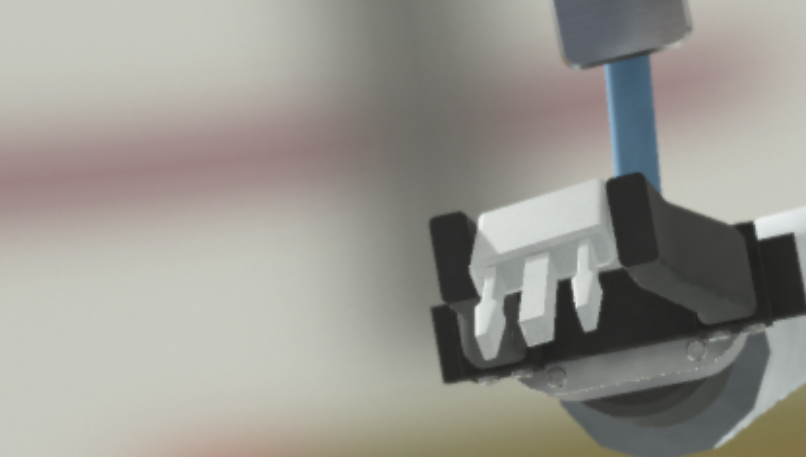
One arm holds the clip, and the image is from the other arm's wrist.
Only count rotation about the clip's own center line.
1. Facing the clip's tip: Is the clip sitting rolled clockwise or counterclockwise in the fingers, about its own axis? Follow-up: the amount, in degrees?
Counterclockwise, 5 degrees
